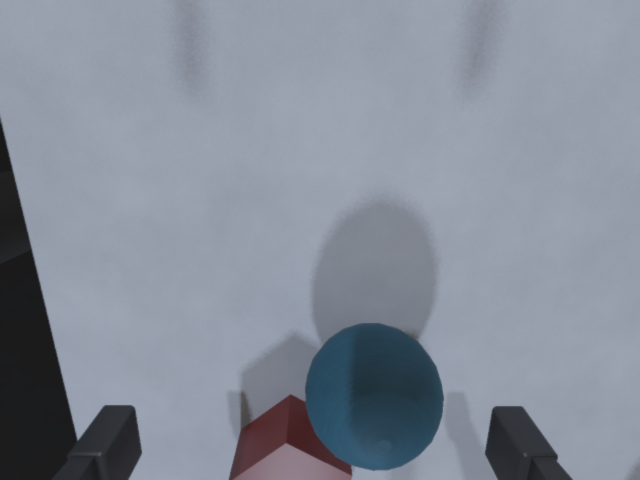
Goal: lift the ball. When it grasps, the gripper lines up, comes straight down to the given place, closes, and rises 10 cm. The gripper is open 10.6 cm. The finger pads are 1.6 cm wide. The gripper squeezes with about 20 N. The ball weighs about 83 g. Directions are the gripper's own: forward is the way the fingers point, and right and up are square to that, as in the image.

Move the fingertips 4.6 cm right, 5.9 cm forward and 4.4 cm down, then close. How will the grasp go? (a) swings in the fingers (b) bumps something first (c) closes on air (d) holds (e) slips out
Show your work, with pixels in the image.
Open fingertips: [299, 412] and [519, 412]
Their height above the table: 3.3 cm
Way in: clear.
The fingers overlap it by 3.1 cm from their tips.
Width at the pads: 6.3 cm
Once gripped, the pads press on it about 10° from head-on.
Weight: about 83 g
Center of mass: [372, 392], 1.1 cm horizontally from the middle of where it's gripped
The pads can hold that.
Answer: d
